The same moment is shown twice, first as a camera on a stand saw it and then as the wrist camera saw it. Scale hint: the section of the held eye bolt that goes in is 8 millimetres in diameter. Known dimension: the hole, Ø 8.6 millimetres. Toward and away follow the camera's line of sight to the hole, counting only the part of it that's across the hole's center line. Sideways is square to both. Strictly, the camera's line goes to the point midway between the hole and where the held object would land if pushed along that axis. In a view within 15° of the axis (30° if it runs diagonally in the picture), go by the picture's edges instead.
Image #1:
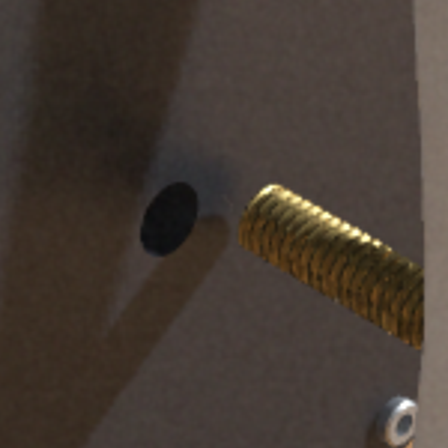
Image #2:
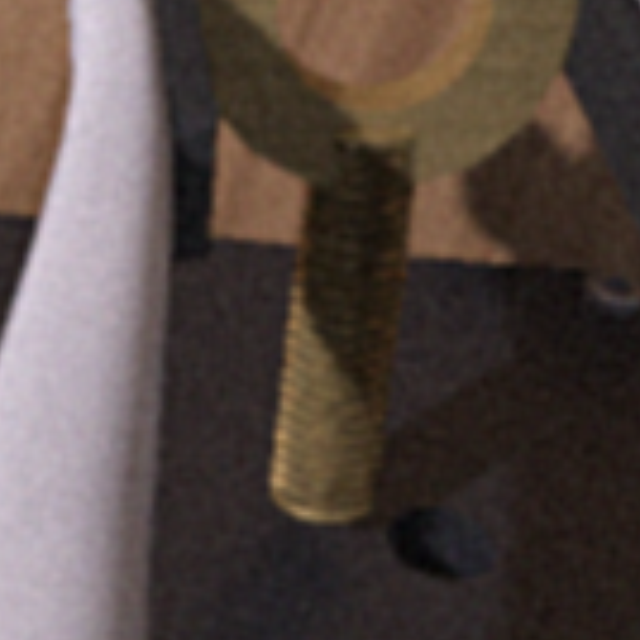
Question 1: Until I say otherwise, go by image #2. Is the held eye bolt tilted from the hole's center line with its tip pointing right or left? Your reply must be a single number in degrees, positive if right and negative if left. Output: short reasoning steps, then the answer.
Tip at [323, 495]
30 mm back along its center line: [366, 123]
If it were straight, that would be at [419, 151]
The difference has a component of 60.1 px left
At about 14.75 px/mm, that's 60.1 / 14.75 = 4.1 mm
Its back end leans asin(4.1 / 30) = 8° that way, so its tip points right
Answer: 8

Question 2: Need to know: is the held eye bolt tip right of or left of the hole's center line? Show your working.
Tip at [323, 495], hole at [441, 542]
Gap along the axis ≈ 3.5 mm
Pushed straight in, it lands at [313, 529]
Its miss has a component of 126.4 px left
Scale that way ≈ 13.15 px/mm
Offset = 126.4 / 13.15 = 9.6 mm
Answer: Left

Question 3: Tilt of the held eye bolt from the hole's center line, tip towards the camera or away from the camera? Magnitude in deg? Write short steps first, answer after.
If it were straight, the held eye bolt would be seen about 52° from end-on
It's seen about 57° from end-on
Its back end leans 57 - 52 = 5° away from the camera, so its tip points towards the camera
Answer: Towards, 5°
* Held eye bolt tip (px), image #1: [259, 215]
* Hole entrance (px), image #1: [169, 219]
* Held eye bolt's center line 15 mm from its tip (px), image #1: [373, 281]
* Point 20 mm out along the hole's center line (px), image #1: [312, 292]
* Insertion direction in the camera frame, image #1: [-0.55, -0.31, 0.77]
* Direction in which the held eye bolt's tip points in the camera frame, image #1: [-0.63, -0.41, 0.66]
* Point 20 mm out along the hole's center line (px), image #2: [511, 332]
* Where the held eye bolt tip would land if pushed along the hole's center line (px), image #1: [235, 203]

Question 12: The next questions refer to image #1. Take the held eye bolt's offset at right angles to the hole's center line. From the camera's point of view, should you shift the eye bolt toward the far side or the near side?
The near side
